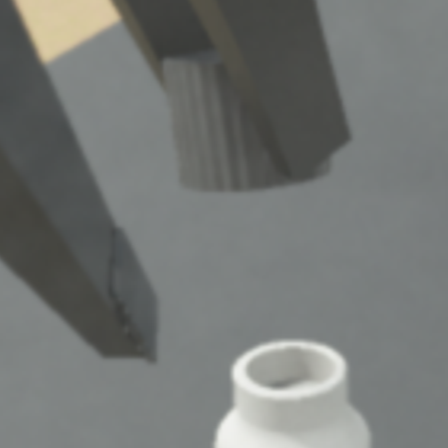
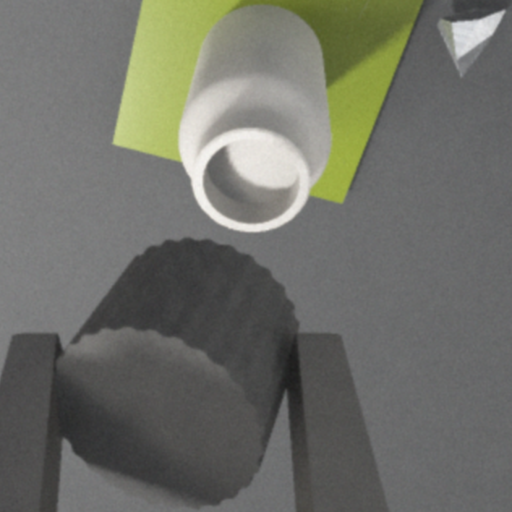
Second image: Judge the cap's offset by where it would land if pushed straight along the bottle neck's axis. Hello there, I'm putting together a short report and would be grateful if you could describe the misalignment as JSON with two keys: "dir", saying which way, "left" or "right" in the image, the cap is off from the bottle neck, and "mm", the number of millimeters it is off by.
{"dir": "left", "mm": 6}

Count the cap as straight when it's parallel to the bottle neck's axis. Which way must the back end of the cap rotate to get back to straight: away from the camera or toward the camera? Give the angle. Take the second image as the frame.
Away from the camera, 2.2°

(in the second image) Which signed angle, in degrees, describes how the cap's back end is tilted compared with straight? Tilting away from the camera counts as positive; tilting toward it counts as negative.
-2.2°

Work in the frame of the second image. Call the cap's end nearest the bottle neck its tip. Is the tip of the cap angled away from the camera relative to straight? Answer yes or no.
yes

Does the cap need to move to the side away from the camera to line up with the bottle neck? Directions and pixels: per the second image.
No

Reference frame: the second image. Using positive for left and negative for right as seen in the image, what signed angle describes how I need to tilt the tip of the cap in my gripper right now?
12.4°
